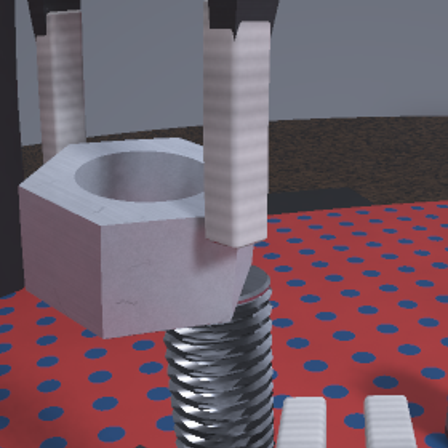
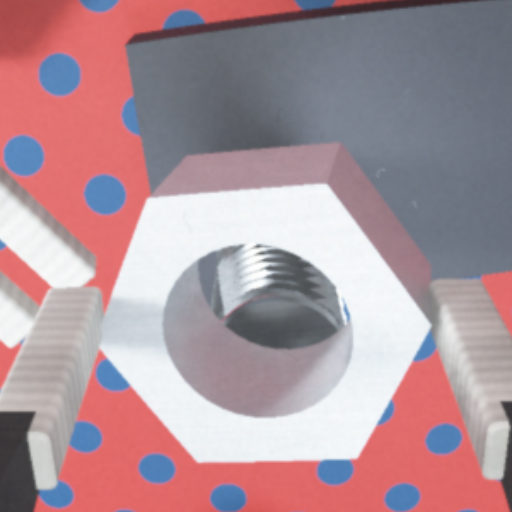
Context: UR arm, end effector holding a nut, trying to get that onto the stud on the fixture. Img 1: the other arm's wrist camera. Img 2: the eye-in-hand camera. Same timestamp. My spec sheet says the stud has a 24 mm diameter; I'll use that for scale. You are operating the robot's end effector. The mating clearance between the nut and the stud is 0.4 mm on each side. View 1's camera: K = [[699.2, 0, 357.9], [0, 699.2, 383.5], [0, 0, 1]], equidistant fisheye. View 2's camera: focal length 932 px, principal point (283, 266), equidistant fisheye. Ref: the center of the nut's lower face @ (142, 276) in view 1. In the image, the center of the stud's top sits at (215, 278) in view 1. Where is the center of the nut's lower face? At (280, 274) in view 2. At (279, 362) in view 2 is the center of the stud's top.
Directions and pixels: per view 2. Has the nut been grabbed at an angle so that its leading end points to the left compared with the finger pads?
No
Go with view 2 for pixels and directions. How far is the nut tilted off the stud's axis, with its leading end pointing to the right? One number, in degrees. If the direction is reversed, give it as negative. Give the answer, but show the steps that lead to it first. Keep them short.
Leading end at (280, 274)
20 mm back along its center line: (257, 333)
If it were straight, that would be at (283, 334)
The difference has a component of 26.6 px to the left
At about 7.82 px/mm, that's 26.6 / 7.82 = 3.4 mm
Its rear end leans asin(3.4 / 20) = 10° that way, so its leading end points to the right
Final answer: +10
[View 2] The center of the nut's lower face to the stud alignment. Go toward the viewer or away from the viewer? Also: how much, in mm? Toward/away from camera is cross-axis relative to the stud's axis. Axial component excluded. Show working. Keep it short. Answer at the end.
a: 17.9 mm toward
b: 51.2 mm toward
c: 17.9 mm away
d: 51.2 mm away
View 2: leading end at (280, 274), stud at (279, 362)
View 1: leading end at (142, 276), stud at (215, 278)
Let g be the gap along the axis, d the offset away from view 2's camera, and s the offset to the right in view 2
s ≈ 0.8 mm
In view 2 it looks -12.9 mm out along the axis: 0.47 g + 0.88 d - 0.01 s = -12.9
In view 1 it looks 1.4 mm out along the axis: 0.93 g + 0.25 d + 0.28 s = 1.4
Solving: g = 6.1 mm, d = -17.9 mm
Final answer: c
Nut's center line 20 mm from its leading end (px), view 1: (145, 176)
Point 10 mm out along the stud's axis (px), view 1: (213, 233)
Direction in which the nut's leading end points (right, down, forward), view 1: [-0.17, 0.79, 0.59]
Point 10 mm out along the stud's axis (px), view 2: (280, 393)
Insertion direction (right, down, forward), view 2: [-0.03, -0.38, 0.93]
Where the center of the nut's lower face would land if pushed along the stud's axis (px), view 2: (279, 258)
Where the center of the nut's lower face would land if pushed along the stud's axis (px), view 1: (145, 305)
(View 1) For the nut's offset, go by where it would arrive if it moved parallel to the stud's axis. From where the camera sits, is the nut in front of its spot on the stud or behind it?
in front
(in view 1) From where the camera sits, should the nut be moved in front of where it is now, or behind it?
behind
